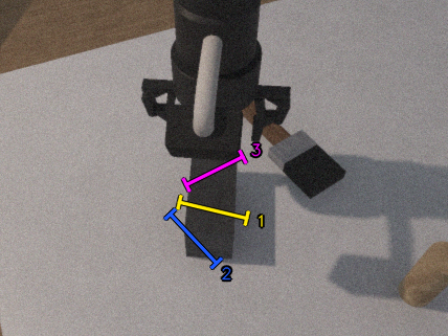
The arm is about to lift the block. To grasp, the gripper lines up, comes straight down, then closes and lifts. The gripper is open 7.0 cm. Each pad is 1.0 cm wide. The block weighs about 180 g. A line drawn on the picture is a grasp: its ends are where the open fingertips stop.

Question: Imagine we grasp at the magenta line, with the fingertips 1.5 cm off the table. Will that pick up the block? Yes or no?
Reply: No
